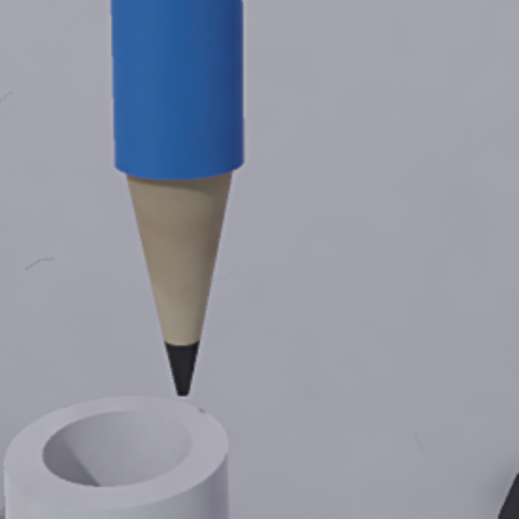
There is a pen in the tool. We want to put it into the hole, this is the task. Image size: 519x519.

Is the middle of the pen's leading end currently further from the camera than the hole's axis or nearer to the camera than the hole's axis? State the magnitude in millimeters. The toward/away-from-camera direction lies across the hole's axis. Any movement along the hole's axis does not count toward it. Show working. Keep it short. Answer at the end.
Leading end at [183, 393], hole at [117, 445]
Gap along the axis ≈ 2.1 mm
Pushed straight in, it lands at [183, 426]
Its miss has a component of 14.8 px further from the camera
Scale that way ≈ 8.1 px/mm
Offset = 14.8 / 8.1 = 1.8 mm
=> further, 1.8 mm

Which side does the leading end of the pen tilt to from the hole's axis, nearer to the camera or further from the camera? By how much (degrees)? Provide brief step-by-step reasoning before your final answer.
If it were straight, the pen would be seen about 66° from end-on
It's seen about 62° from end-on
Its back end leans 66 - 62 = 4° nearer to the camera, so its leading end points further from the camera
=> further, 4 degrees

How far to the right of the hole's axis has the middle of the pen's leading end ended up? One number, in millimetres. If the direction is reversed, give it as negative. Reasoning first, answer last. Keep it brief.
Leading end at [183, 393], hole at [117, 445]
Gap along the axis ≈ 2.1 mm
Pushed straight in, it lands at [183, 426]
Its miss has a component of 66.4 px to the right
Scale that way ≈ 16.56 px/mm
Offset = 66.4 / 16.56 = 4.0 mm
=> 4.0
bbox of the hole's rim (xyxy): [42, 410, 191, 486]
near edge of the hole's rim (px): [115, 486]
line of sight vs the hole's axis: 63 degrees
